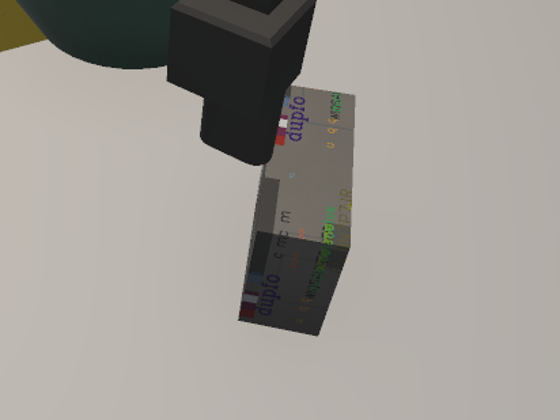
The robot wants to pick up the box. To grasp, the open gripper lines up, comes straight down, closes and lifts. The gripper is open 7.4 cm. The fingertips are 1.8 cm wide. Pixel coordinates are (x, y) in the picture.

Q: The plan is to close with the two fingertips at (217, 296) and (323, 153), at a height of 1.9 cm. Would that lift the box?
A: No
